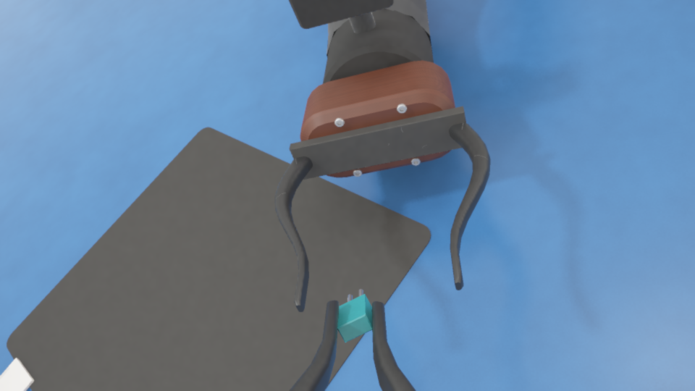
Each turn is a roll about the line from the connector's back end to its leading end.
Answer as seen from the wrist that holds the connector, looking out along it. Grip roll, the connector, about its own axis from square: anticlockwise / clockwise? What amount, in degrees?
anticlockwise, 29°
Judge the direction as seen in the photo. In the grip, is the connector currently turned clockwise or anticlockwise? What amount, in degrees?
anticlockwise, 29°
